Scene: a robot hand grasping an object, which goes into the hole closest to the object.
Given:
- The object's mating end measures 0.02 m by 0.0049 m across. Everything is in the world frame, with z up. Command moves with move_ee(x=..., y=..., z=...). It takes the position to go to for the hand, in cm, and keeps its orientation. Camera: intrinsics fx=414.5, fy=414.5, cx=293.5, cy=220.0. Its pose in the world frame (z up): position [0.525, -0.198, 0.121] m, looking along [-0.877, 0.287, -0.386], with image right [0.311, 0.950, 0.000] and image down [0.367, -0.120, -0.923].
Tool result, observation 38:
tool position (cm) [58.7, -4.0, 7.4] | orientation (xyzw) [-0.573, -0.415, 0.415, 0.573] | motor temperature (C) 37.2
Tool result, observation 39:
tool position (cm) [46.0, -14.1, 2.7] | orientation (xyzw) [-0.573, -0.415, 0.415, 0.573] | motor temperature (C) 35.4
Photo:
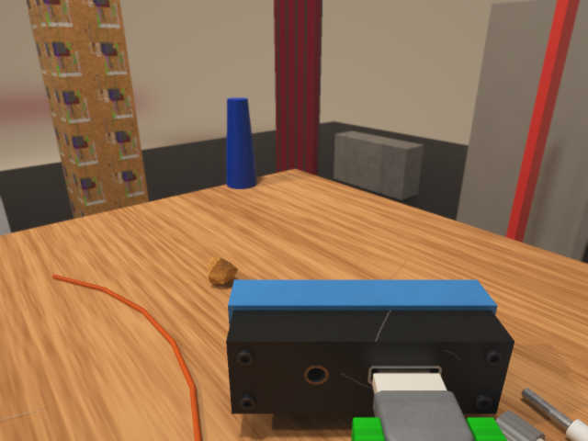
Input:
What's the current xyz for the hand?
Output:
[46.0, -14.1, 2.7]

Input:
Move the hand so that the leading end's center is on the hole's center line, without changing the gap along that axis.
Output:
move_ee(x=46.0, y=-14.1, z=2.7)

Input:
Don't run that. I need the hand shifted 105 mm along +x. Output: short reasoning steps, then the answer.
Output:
Now at [46.0, -14.1, 2.7]
Move by [10.5, 0.0, 0.0]
x: 46.0 + 10.5 = 56.5
y: -14.1 + 0.0 = -14.1
z: 2.7 + 0.0 = 2.7
Final answer: move_ee(x=56.5, y=-14.1, z=2.7)

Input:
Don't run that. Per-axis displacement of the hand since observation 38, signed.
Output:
[-12.7, -10.1, -4.7]

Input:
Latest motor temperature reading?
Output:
35.4 C
